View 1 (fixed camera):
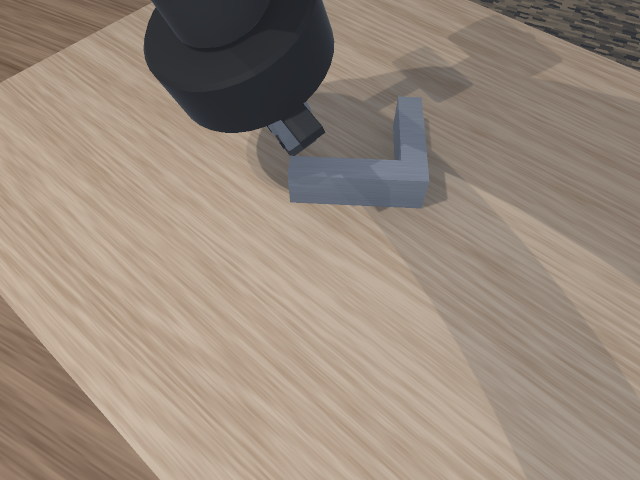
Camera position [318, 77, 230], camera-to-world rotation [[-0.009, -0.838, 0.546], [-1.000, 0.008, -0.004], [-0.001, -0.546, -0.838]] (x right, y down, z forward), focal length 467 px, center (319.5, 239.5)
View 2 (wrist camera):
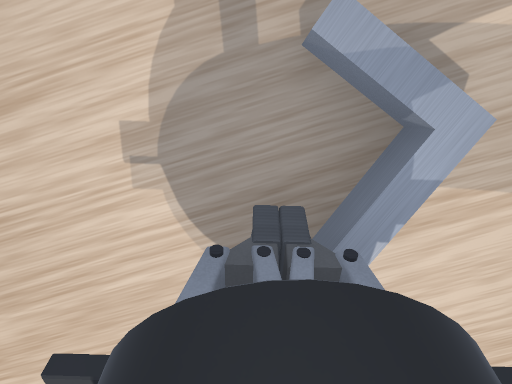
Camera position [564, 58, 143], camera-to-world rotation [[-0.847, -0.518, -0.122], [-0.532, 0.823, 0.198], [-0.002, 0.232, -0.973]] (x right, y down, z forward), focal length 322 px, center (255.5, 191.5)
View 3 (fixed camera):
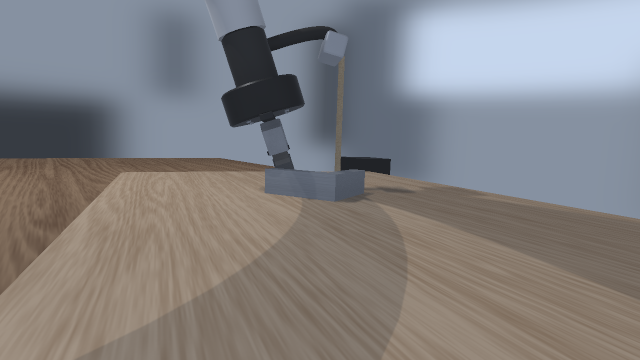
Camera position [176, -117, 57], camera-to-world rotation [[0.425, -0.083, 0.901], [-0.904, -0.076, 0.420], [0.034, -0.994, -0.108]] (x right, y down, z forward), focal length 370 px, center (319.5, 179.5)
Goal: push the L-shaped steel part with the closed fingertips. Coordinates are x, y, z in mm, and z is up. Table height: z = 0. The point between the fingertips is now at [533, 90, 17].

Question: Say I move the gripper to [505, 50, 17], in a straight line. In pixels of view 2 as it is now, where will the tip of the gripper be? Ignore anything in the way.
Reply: [390, 179]

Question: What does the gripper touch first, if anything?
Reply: The L-shaped steel part

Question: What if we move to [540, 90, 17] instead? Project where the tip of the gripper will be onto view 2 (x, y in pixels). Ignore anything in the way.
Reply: [262, 215]
